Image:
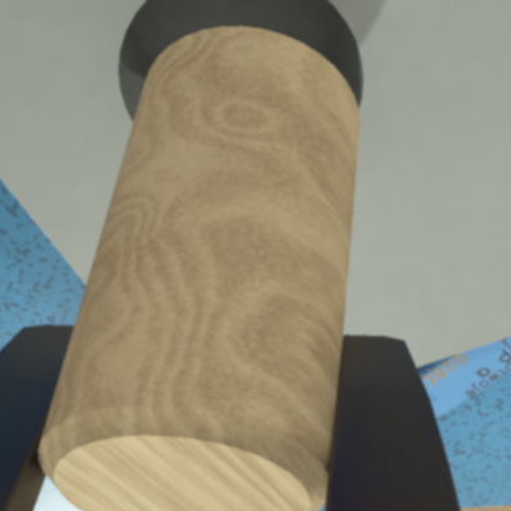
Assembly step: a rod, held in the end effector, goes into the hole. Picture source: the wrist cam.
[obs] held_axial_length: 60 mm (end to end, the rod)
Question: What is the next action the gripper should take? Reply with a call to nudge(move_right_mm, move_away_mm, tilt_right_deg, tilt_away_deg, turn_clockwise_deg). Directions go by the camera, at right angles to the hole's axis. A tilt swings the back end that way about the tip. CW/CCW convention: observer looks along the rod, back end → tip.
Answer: nudge(-1.4, -0.3, 9, -11, 0)
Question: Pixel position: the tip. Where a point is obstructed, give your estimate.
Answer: [254, 108]
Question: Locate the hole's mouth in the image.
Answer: [244, 84]
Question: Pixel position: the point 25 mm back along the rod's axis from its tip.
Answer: [230, 241]
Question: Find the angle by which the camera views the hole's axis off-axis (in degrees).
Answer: 29 degrees
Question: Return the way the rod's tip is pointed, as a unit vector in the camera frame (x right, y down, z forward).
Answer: [0.03, -0.82, 0.57]
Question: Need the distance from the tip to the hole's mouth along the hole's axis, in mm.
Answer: 6.3 mm
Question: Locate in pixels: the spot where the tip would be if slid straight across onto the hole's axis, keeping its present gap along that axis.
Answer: [245, 106]
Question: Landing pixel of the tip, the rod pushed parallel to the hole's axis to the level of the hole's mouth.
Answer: [253, 86]
